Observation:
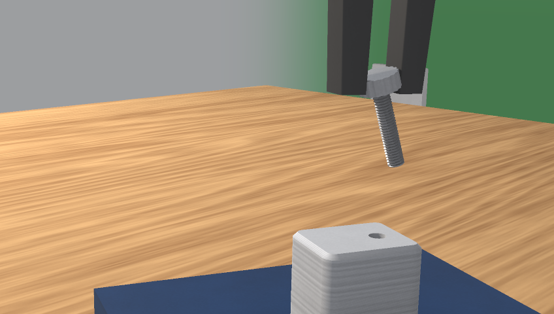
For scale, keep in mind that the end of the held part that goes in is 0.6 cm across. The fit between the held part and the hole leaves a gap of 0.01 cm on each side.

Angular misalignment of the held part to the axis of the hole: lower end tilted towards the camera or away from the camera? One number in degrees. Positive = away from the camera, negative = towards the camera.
12
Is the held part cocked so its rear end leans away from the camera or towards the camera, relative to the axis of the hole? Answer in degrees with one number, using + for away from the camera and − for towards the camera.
-12
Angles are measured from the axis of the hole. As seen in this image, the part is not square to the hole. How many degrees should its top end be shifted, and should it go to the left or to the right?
14 degrees, to the right
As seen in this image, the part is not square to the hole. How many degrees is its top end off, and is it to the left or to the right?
14 degrees, to the left
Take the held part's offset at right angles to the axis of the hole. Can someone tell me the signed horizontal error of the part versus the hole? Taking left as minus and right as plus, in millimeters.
+5.0 mm
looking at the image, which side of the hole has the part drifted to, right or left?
right
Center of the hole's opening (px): [377, 235]
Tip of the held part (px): [396, 163]
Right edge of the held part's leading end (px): [404, 162]
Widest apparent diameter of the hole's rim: 18 px
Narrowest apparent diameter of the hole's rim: 5 px
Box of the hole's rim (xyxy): [368, 233, 386, 238]
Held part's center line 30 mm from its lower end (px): [378, 81]
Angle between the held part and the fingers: 20°
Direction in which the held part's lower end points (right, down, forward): [0.25, 0.90, 0.35]
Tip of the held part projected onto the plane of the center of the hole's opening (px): [392, 236]
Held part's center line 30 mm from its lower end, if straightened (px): [400, 76]
